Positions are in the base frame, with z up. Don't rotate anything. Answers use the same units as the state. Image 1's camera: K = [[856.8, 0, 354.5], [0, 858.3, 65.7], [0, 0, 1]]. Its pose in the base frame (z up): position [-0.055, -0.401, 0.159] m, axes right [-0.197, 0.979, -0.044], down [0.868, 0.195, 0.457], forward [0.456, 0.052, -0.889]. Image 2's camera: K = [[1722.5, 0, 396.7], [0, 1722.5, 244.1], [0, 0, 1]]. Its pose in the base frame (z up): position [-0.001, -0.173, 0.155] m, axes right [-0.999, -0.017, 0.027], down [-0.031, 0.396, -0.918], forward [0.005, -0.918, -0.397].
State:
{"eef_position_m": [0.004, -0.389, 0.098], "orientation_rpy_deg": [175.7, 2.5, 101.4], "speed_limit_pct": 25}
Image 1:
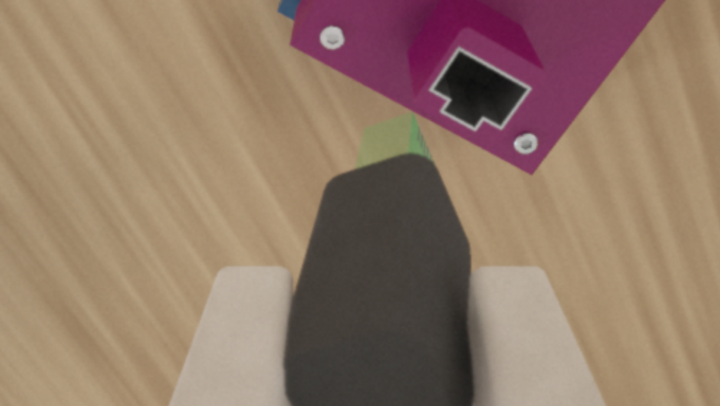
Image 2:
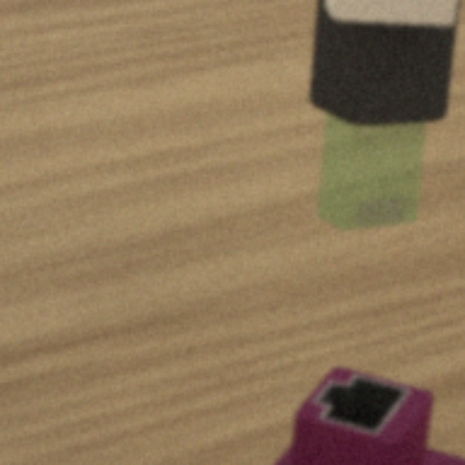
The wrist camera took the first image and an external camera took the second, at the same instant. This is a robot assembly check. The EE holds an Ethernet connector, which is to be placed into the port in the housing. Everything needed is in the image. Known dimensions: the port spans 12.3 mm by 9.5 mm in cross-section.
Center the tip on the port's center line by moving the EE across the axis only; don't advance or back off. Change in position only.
[-0.002, 0.012, -0.001]
